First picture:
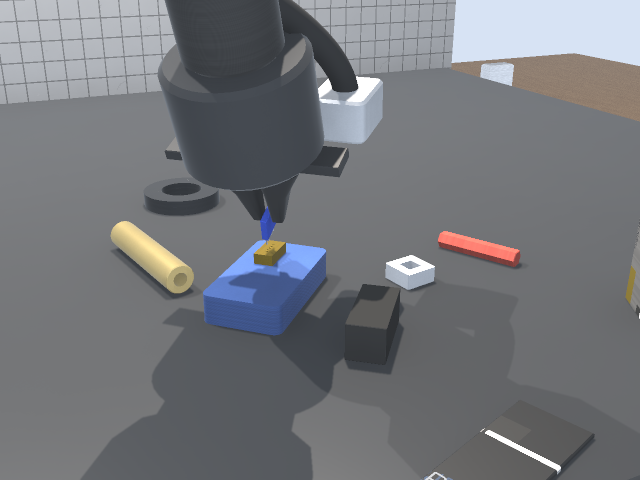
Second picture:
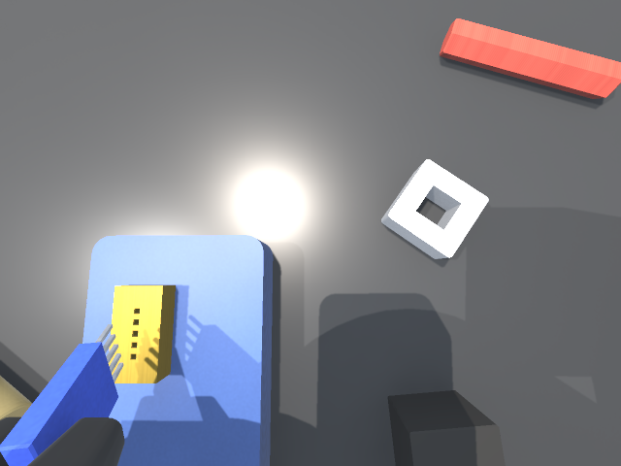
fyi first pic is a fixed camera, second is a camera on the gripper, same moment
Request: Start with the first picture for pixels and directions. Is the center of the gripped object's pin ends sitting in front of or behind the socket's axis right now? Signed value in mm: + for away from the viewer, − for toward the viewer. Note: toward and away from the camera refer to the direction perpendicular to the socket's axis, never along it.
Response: -1
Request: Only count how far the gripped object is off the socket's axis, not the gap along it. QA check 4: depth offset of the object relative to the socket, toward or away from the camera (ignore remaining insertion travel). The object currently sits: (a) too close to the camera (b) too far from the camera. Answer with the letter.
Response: a
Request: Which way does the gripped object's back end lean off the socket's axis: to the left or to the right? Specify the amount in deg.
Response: 3° left
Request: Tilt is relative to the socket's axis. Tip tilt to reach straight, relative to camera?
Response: 32° toward the camera.
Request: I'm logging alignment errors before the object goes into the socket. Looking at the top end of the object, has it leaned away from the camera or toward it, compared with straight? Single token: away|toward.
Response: toward
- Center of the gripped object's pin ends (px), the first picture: (270,237)
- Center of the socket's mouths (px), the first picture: (269,247)
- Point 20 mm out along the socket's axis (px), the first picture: (269,215)
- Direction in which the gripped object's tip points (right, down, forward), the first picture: [0.00, 0.57, 0.82]
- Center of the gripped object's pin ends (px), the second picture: (116,345)
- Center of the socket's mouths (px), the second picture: (135,333)
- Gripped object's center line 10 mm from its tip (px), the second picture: (89,388)
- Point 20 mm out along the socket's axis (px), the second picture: (58,359)
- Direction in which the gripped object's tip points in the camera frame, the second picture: [-0.15, -0.39, 0.91]
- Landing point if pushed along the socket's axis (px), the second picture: (137,337)
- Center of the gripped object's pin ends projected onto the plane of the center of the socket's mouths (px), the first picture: (270,248)
